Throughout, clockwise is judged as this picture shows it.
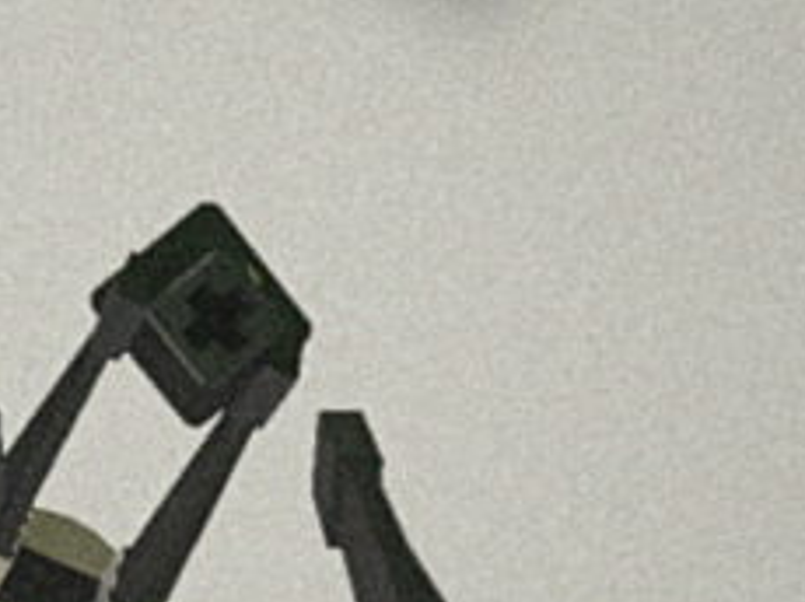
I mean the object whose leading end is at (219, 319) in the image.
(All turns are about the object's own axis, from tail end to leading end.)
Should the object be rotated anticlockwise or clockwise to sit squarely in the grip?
anticlockwise
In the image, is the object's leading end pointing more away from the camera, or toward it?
toward
